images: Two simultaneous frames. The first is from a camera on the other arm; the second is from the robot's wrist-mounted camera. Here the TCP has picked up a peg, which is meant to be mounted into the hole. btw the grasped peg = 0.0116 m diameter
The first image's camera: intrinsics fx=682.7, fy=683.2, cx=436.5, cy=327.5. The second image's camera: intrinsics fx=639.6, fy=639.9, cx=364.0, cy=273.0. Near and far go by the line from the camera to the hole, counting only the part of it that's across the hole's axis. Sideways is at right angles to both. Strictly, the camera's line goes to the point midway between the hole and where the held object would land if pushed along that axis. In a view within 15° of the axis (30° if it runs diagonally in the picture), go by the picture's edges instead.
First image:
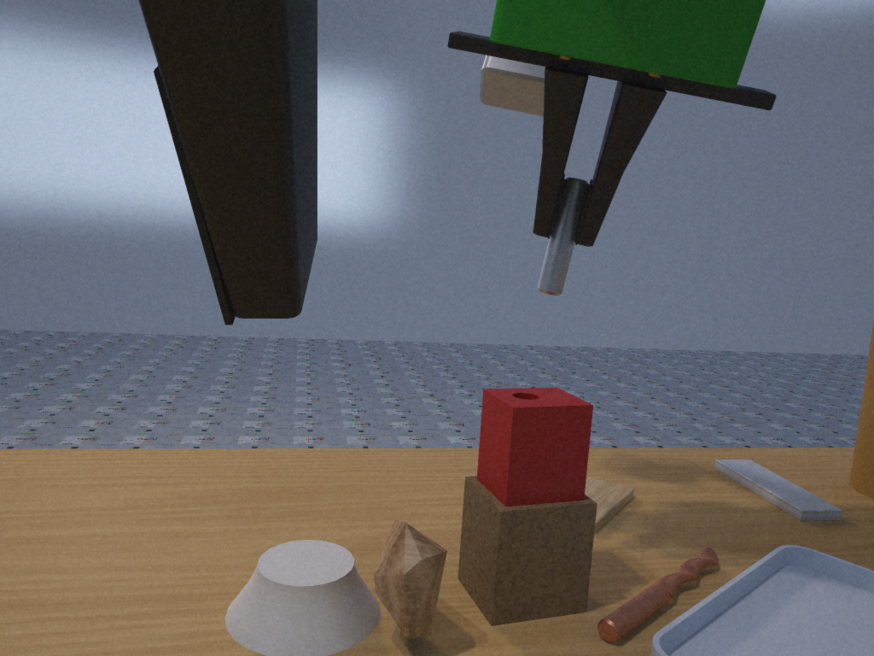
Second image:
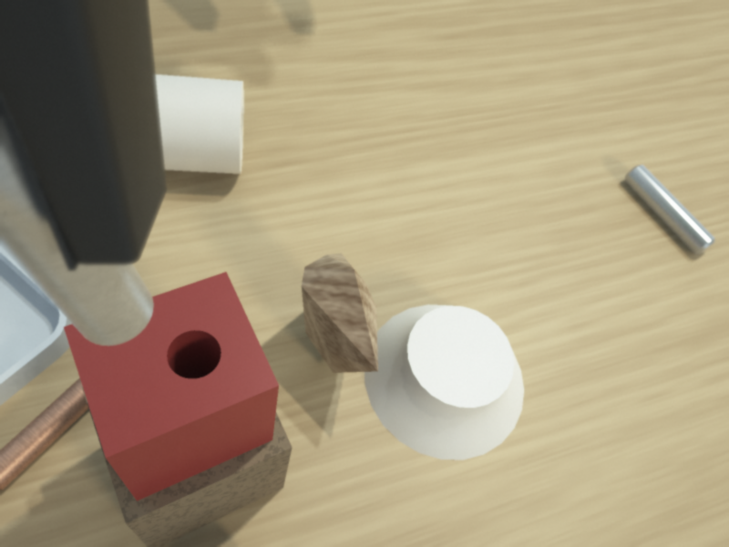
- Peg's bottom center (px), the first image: [548, 293]
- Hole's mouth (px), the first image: [525, 396]
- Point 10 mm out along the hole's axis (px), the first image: [527, 374]
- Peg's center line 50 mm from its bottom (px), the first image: [575, 184]
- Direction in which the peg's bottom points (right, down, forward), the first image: [-0.22, 0.96, 0.15]
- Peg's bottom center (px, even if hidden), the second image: [118, 314]
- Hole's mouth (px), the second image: [194, 354]
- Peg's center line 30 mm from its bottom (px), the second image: [30, 198]
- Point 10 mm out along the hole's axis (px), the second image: [190, 335]
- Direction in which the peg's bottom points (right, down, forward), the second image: [0.00, 0.50, 0.87]
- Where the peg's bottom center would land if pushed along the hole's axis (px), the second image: [154, 410]
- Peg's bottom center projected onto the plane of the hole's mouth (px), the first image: [540, 390]

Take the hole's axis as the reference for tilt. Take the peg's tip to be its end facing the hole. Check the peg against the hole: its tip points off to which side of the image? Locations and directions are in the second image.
Right

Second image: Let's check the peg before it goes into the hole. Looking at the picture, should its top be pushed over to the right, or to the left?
Right

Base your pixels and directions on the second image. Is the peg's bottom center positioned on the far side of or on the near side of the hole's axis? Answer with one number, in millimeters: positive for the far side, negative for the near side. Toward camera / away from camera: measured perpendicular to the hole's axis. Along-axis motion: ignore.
-10.1

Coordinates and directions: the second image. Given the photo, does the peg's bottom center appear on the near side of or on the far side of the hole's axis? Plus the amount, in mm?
Near side, 10.1 mm
